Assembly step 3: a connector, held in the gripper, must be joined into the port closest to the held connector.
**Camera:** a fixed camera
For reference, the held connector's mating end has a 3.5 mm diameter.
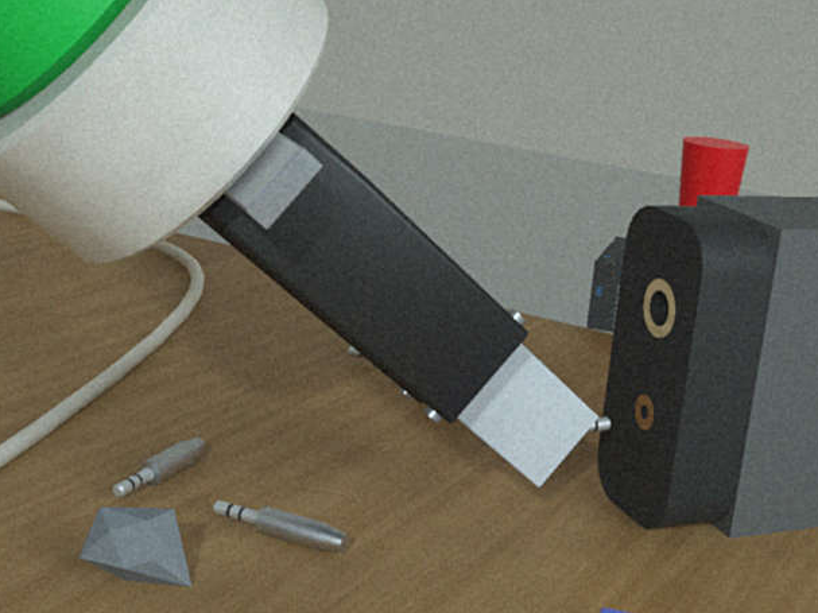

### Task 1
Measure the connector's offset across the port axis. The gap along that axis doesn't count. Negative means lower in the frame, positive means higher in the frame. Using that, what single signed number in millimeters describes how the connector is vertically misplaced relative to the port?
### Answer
-2 mm
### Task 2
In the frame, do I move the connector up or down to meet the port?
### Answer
up
